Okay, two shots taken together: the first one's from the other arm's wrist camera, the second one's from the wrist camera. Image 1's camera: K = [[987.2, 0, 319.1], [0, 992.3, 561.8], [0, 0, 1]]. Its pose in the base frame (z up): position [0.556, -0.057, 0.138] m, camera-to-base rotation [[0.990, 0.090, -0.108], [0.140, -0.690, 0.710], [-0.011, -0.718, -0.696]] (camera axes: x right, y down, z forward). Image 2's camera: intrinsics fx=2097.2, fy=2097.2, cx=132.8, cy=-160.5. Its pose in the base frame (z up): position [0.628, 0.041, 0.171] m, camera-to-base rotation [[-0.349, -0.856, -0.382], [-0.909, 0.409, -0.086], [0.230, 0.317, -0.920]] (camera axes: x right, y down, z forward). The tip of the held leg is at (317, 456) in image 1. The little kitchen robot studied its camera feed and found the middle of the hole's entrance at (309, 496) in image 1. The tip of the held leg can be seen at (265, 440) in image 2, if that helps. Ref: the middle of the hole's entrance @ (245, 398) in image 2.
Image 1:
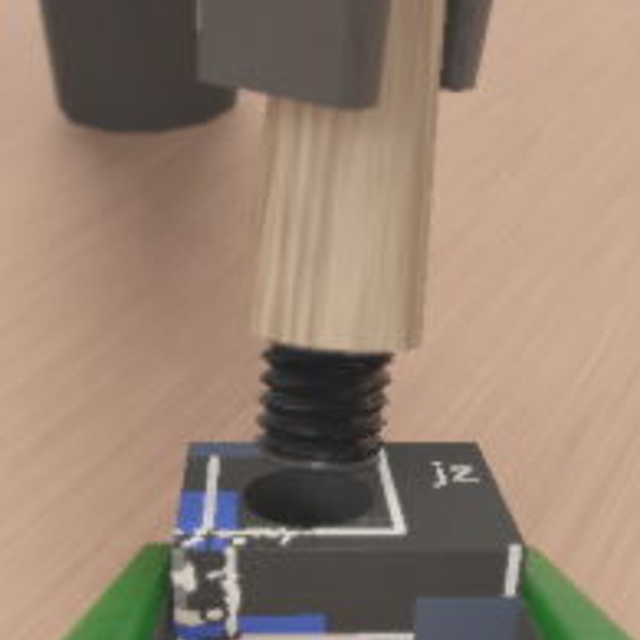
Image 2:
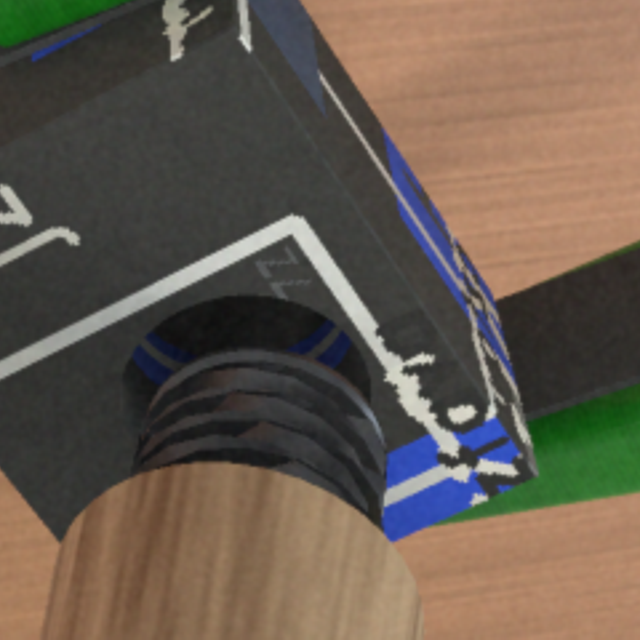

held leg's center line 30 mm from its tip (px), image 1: (343, 192)
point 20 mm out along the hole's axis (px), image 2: (262, 625)
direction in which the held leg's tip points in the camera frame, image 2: [0.17, -0.41, 0.90]
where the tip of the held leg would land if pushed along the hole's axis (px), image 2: (260, 378)
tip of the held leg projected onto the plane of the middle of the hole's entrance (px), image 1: (316, 501)

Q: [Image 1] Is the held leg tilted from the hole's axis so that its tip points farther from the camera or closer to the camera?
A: closer

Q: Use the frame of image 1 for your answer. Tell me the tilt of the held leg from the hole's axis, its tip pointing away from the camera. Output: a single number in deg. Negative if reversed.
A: -9

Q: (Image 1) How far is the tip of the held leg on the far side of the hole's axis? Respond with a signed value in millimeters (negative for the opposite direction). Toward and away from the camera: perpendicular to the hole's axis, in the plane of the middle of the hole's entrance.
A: -1.6

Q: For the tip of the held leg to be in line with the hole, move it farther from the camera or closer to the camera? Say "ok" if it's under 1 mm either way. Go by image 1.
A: farther

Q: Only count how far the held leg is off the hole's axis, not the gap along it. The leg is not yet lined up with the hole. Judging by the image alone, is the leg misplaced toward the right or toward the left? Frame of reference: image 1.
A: Toward the right

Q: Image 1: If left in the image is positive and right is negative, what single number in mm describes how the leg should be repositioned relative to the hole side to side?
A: +1.0 mm
